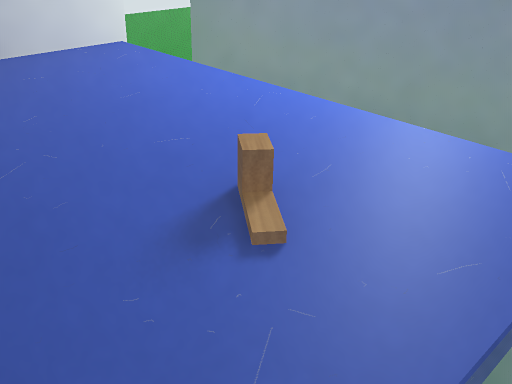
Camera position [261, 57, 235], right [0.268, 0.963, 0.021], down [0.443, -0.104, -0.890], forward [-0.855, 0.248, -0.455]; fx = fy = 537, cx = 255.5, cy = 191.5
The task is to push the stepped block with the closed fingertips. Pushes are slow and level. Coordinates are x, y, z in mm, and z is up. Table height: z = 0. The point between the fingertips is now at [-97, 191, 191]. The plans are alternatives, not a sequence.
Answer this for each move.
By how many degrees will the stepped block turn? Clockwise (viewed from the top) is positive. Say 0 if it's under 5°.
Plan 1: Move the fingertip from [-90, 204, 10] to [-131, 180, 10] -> 24
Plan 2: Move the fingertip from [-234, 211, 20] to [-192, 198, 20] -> 0
